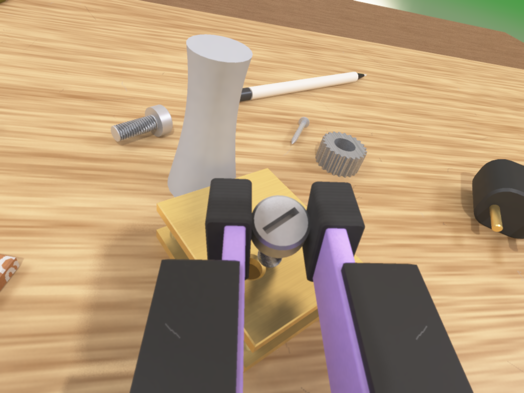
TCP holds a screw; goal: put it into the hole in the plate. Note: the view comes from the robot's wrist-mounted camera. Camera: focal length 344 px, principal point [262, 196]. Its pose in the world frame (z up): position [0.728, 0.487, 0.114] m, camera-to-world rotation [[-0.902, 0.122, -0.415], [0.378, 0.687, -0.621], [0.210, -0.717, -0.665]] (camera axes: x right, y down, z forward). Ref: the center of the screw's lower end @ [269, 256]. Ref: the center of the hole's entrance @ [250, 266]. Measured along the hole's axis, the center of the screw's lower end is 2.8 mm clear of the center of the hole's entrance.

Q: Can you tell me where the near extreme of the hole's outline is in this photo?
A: [246, 276]

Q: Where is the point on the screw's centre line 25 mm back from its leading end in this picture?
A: [279, 224]

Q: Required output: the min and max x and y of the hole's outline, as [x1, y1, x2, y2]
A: [237, 255, 263, 277]

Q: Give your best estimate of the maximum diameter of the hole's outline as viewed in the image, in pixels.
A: 26 px

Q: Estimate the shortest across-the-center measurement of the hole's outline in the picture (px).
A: 21 px

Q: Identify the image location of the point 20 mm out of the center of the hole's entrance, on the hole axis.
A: [263, 224]

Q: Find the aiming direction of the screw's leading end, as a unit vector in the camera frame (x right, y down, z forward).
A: [-0.08, 0.48, 0.87]

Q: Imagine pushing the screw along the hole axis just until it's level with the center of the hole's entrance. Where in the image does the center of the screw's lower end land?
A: [267, 261]

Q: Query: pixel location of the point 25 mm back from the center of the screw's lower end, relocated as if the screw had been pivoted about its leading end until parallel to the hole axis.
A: [290, 201]

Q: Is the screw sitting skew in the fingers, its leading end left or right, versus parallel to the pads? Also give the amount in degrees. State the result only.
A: left, 1 deg

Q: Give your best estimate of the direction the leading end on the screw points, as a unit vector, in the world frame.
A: [-0.23, -0.25, -0.94]

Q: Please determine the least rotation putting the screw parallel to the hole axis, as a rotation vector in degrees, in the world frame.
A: [14, -13, 0]

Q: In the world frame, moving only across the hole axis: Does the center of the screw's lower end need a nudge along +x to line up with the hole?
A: yes

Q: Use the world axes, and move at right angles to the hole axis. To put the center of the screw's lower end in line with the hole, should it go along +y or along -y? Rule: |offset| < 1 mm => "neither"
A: neither

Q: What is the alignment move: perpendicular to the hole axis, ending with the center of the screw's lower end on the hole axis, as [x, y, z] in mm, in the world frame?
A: [6.4, 0.4, 0.0]

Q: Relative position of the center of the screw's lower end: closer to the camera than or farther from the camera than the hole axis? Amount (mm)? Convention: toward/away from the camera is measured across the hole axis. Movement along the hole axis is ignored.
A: farther, 4.2 mm

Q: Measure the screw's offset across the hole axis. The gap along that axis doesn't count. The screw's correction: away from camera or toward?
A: Toward the camera.

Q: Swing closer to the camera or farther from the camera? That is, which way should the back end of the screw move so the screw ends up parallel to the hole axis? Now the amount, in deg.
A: farther, 20 deg

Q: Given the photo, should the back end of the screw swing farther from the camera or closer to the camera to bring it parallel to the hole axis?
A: farther

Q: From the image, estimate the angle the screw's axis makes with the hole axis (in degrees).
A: 20 deg
